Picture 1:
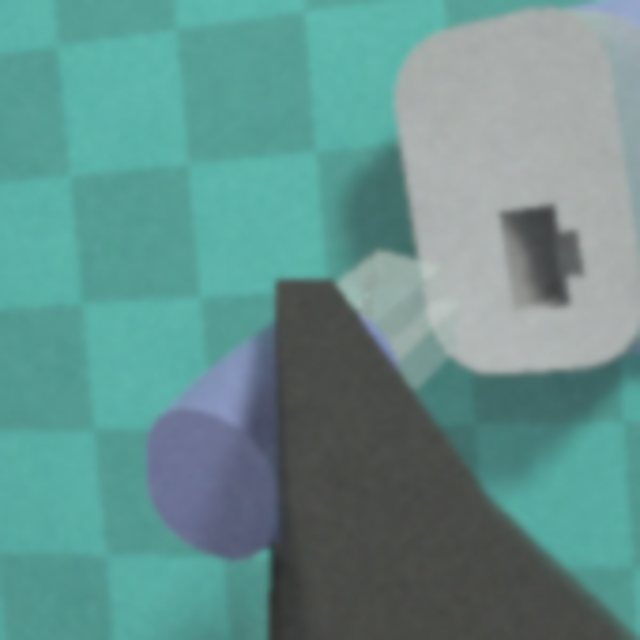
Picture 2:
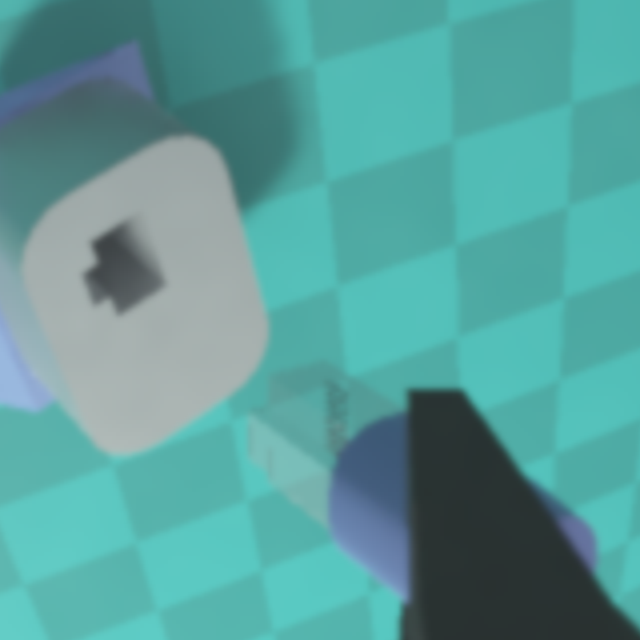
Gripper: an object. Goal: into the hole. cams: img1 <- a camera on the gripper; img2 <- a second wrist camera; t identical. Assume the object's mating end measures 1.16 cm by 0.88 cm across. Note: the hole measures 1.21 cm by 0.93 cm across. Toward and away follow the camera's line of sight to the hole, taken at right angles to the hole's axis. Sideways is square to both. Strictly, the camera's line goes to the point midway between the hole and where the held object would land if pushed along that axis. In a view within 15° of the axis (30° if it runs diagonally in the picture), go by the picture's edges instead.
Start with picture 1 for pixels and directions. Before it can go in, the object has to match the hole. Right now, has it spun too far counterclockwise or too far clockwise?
clockwise
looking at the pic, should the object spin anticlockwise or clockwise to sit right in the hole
anticlockwise
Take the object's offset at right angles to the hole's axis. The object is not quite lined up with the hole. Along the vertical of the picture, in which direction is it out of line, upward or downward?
Downward
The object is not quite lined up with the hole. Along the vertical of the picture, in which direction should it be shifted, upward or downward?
Upward
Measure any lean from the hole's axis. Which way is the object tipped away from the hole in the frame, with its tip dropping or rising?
rising
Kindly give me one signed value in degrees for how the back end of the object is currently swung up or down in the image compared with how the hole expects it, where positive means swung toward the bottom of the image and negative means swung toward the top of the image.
+14°
